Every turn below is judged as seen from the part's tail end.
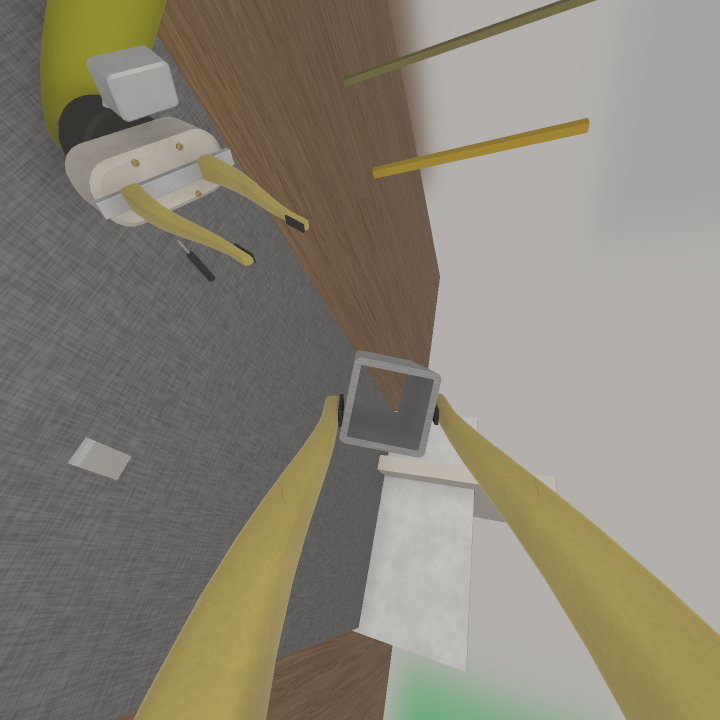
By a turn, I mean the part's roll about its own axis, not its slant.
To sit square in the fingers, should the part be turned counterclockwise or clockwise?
Counterclockwise
